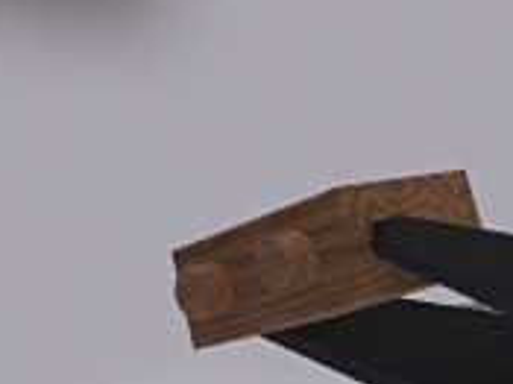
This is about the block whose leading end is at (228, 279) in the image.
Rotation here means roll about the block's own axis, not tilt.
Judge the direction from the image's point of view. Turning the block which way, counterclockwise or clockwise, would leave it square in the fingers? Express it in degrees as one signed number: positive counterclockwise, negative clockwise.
-4
